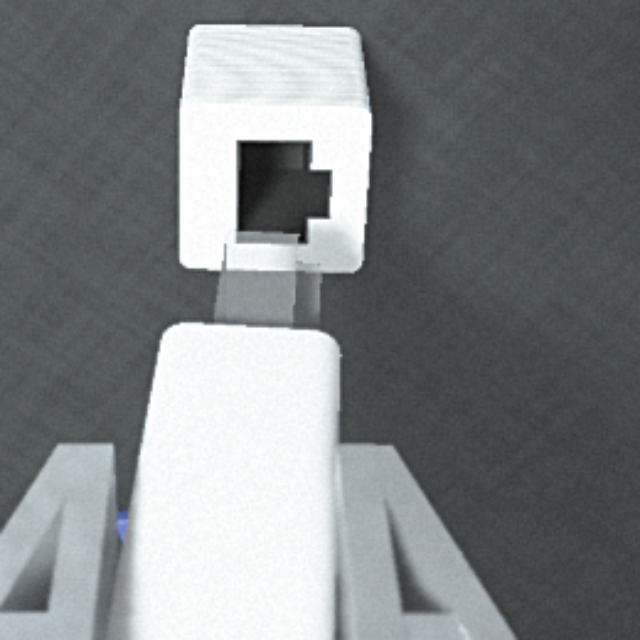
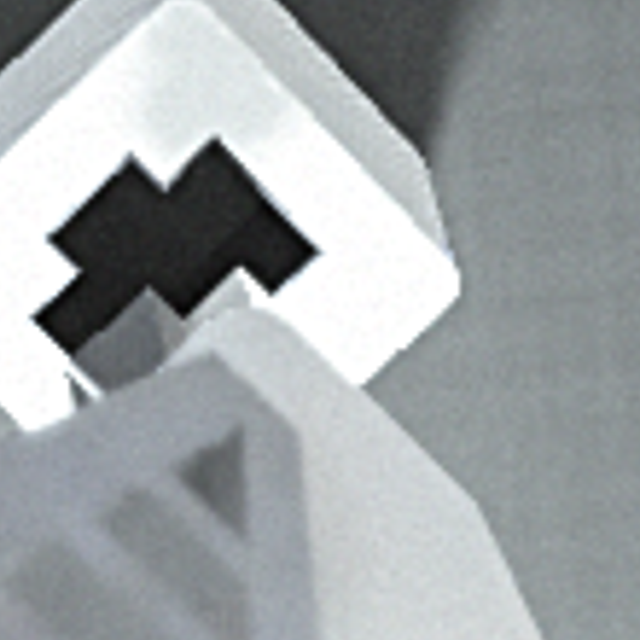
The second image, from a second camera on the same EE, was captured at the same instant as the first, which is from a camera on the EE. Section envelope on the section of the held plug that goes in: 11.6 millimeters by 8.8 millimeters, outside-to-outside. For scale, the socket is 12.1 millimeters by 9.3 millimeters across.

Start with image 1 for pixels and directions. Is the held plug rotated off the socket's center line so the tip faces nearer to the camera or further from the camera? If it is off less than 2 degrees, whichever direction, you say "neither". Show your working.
Tip at (261, 280)
30 mm back along its center line: (235, 535)
If it were straight, that would be at (260, 519)
The difference has a component of 17.5 px further from the camera
At about 9.94 px/mm, that's 17.5 / 9.94 = 1.8 mm
Its rear end leans asin(1.8 / 30) = 3° that way, so its tip points nearer to the camera
Answer: Nearer

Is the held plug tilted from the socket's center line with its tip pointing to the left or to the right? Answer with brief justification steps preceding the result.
Tip at (261, 280)
30 mm back along its center line: (235, 535)
If it were straight, that would be at (260, 519)
The difference has a component of 24.9 px to the left
At about 13.42 px/mm, that's 24.9 / 13.42 = 1.9 mm
Its rear end leans asin(1.9 / 30) = 4° that way, so its tip points to the right
Answer: Right
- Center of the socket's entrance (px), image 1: (273, 192)
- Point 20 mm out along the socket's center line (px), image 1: (274, 310)
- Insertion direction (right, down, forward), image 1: [0.03, -0.45, 0.89]
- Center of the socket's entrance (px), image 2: (173, 285)
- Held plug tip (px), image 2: (195, 412)
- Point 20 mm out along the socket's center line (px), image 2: (177, 432)
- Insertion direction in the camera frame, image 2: [-0.03, -0.46, 0.89]
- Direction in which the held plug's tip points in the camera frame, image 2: [-0.11, -0.46, 0.88]
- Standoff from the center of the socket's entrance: 15.3 mm
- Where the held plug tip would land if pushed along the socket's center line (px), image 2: (190, 301)
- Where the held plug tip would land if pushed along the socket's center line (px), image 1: (262, 192)

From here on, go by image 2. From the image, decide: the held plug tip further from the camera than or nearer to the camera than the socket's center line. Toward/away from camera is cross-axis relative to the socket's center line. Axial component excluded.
Further

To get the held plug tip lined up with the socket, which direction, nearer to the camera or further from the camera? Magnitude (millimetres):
Nearer, 0.8 mm
